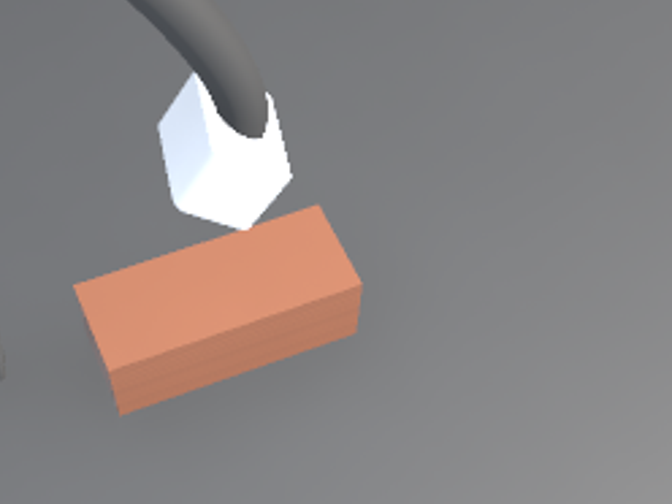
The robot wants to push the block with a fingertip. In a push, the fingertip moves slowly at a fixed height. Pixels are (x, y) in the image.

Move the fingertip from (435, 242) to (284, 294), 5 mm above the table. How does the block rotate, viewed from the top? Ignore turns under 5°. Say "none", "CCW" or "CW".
none
